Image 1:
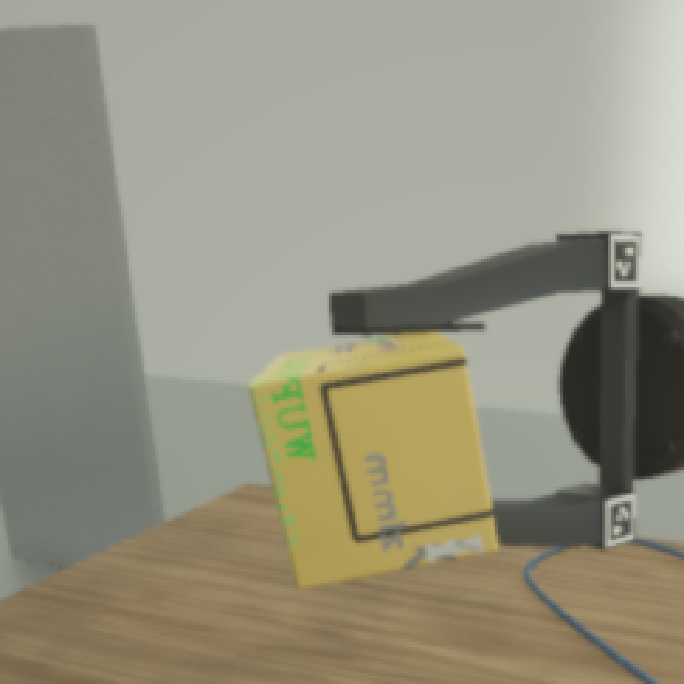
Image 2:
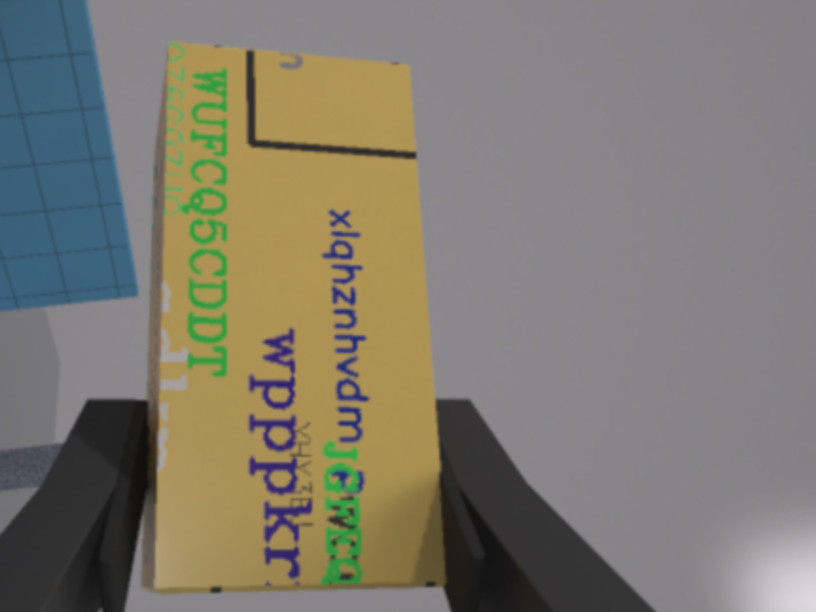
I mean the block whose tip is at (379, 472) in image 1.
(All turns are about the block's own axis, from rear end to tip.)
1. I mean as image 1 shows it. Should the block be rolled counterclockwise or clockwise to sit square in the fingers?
Clockwise

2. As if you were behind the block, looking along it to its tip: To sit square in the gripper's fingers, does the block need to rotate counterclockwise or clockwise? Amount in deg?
Counterclockwise, 9 degrees

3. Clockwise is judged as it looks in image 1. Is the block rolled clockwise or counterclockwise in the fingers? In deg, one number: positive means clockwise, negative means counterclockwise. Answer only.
-9
